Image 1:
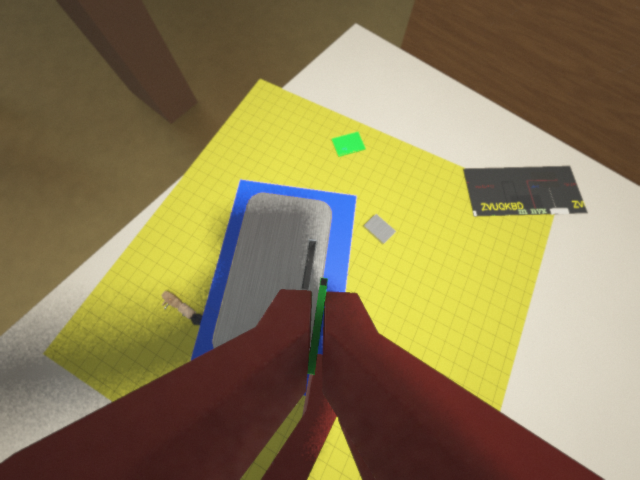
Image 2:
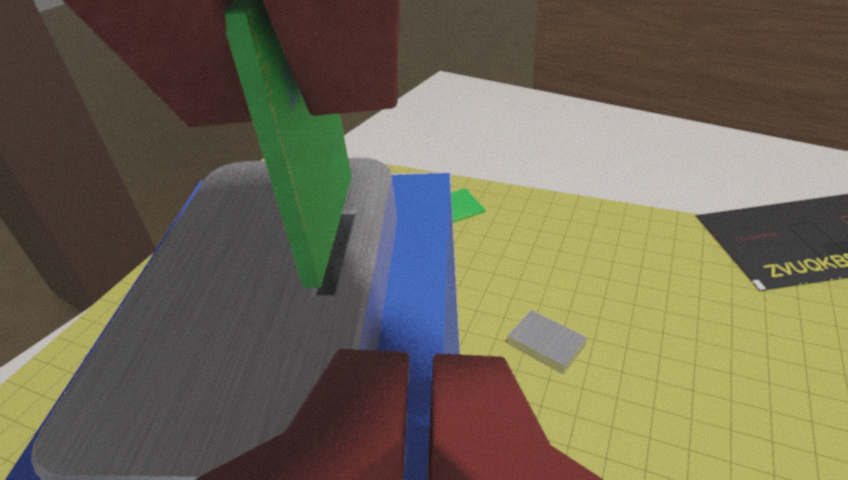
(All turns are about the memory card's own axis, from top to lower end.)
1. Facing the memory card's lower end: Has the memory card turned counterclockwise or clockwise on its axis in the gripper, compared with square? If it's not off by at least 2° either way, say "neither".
counterclockwise
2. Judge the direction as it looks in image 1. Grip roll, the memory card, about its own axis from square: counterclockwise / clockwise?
clockwise
